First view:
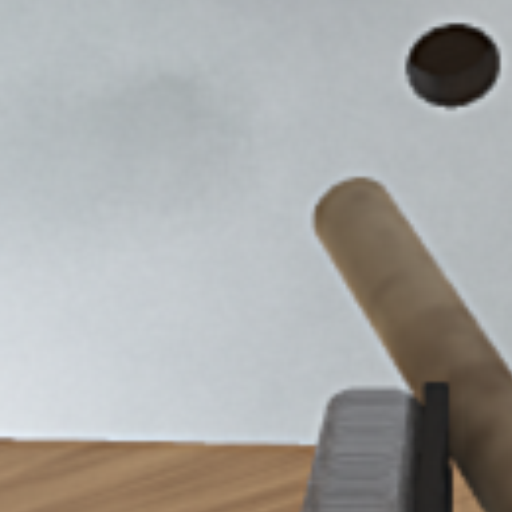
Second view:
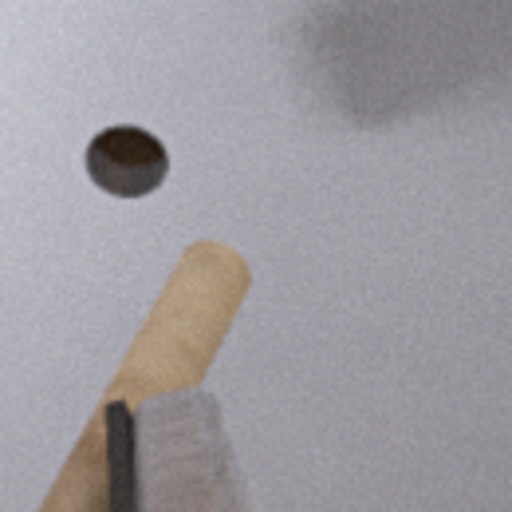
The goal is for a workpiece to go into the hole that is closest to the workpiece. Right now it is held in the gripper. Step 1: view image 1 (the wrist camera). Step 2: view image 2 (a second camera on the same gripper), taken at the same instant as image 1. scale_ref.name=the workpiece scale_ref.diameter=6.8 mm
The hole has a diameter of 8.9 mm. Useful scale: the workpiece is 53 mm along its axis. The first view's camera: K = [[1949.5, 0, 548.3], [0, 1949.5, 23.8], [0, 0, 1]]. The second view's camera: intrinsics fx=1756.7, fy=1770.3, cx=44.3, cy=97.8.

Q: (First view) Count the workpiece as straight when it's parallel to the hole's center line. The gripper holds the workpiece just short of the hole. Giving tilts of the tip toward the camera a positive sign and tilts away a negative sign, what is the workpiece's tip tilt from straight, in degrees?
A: +2°

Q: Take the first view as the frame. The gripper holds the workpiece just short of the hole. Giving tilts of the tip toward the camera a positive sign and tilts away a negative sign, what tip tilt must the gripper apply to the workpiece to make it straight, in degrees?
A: -2°

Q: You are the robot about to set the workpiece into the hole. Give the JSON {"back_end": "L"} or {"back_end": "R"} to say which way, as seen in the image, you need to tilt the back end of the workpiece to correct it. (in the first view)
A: {"back_end": "L"}

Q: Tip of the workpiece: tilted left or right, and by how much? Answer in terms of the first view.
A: Left by 15°

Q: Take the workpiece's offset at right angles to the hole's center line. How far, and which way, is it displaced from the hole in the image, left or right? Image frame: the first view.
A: 11 mm left

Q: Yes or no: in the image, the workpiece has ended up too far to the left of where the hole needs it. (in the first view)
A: Yes

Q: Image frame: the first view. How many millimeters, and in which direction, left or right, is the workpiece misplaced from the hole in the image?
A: 11 mm, left
